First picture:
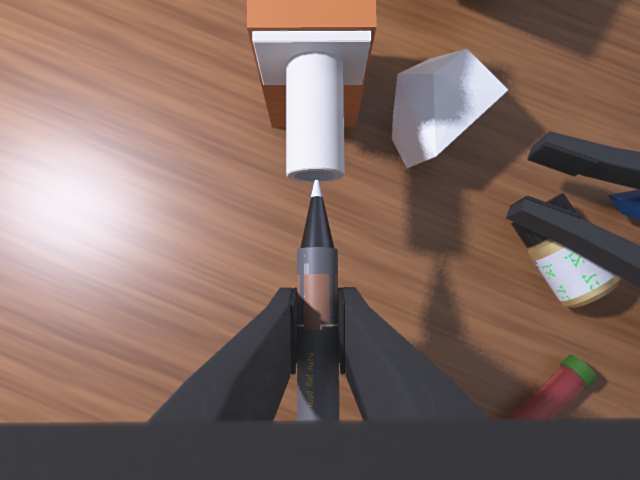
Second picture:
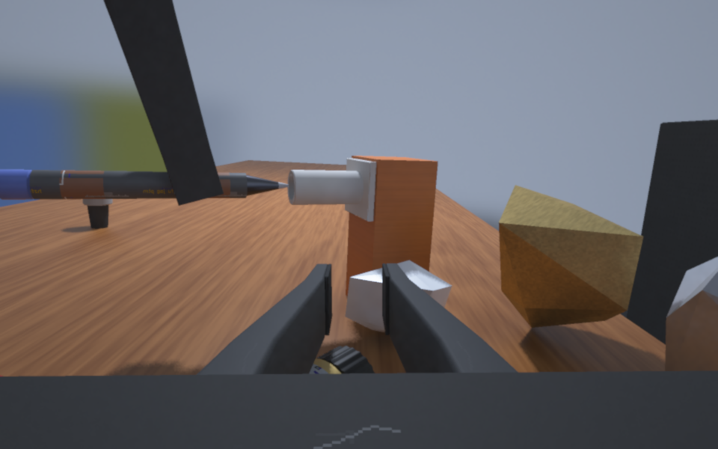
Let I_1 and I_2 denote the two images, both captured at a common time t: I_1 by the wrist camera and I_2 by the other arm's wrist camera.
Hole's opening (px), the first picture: (315, 176)
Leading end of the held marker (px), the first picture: (316, 180)
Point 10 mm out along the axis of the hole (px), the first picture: (315, 207)
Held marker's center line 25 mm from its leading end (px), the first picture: (317, 260)
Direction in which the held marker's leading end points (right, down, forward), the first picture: [-0.01, -0.99, 0.13]
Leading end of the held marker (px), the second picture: (288, 185)
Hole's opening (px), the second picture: (291, 187)
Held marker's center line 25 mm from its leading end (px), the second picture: (238, 185)
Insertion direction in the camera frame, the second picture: [0.93, -0.03, 0.38]
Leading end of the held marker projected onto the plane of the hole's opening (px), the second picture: (291, 185)
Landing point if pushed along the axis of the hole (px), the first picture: (316, 175)
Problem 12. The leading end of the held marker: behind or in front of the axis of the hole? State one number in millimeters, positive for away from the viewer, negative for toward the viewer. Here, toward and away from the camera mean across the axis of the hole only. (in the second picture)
-0.6
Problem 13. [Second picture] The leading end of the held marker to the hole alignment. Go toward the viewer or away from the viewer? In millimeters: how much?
Away, 0.6 mm
